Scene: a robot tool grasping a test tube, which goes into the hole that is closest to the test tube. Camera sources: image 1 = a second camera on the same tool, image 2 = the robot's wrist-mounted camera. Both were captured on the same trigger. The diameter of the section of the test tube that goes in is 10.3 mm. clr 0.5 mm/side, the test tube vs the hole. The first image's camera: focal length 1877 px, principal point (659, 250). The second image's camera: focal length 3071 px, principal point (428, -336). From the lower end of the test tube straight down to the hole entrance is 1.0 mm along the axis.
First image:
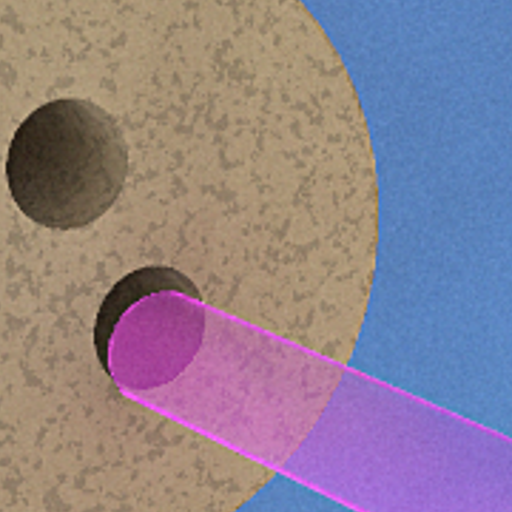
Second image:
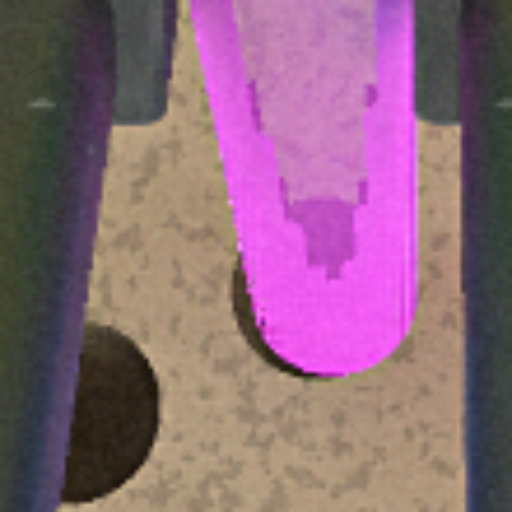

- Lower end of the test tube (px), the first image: (150, 343)
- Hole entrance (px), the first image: (150, 327)
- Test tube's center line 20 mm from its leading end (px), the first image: (306, 415)
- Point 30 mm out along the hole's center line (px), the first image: (356, 400)
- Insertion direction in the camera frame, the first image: [-0.72, -0.16, 0.67]
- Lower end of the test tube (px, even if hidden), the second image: (335, 296)
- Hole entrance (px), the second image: (319, 287)
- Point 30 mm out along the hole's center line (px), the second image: (225, 218)
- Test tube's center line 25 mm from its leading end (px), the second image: (322, 183)
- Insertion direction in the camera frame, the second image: [0.13, 0.32, 0.94]
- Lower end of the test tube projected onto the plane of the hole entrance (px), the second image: (337, 298)
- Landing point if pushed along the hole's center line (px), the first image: (144, 341)
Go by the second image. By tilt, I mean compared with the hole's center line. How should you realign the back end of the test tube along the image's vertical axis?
Tilt it down
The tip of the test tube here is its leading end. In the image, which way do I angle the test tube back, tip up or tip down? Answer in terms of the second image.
Tip up
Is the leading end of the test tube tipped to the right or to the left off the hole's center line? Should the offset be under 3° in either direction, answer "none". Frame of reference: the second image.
Left
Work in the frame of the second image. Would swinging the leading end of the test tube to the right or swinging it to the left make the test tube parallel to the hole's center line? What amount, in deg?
8° right
